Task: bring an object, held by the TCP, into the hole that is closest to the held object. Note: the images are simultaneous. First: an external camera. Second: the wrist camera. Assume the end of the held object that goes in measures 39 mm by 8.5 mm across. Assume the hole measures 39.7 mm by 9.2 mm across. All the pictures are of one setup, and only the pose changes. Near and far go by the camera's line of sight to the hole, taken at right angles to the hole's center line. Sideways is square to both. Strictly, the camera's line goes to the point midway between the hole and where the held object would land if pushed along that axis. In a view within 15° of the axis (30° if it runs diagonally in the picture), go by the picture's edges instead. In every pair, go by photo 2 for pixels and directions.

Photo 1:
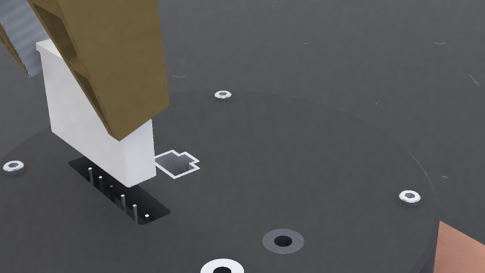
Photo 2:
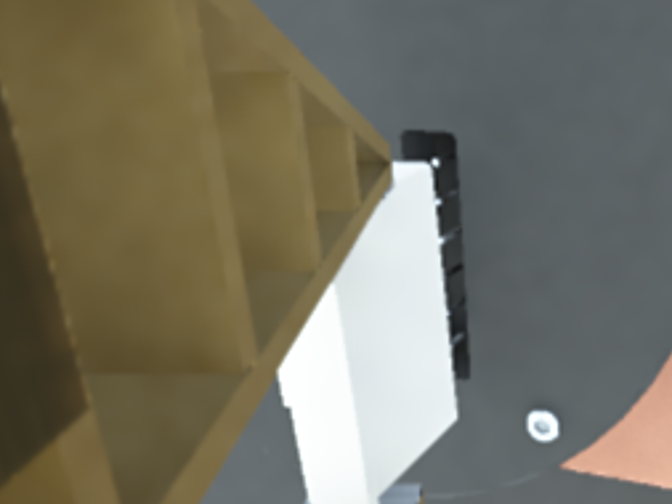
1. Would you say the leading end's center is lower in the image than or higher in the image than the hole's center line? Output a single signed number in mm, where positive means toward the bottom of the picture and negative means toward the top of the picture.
3.1
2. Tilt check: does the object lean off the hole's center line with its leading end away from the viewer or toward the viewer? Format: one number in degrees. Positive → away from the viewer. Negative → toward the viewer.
1
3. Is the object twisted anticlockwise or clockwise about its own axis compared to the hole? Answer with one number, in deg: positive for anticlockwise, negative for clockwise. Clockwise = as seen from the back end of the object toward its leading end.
2
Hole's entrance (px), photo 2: (437, 262)

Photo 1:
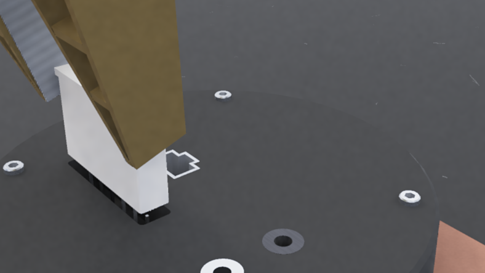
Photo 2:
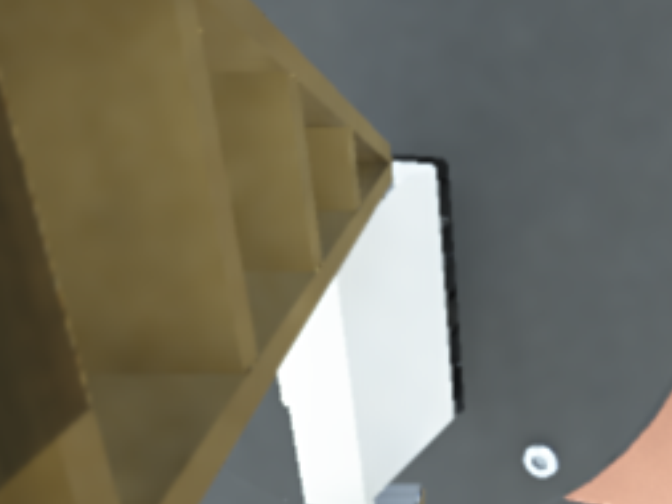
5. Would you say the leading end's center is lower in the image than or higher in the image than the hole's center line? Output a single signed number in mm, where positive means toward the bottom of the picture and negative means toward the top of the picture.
0.0
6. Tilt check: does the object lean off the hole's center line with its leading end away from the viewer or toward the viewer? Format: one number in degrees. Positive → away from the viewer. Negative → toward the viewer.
0
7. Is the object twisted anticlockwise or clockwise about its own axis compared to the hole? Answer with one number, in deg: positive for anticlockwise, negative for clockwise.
0
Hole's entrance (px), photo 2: (428, 291)
